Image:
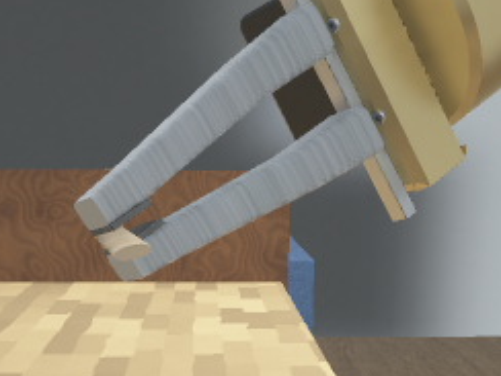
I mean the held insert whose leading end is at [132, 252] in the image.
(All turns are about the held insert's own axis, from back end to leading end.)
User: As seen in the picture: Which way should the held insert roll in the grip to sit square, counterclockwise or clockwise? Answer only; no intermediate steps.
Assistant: Counterclockwise
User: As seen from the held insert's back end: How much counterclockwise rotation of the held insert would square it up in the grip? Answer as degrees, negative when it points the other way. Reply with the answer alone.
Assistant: -19
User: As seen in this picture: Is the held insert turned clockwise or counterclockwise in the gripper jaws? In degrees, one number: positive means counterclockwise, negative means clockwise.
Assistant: -19
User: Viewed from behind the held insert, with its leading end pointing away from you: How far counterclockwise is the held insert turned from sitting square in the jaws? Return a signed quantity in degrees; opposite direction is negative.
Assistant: 19
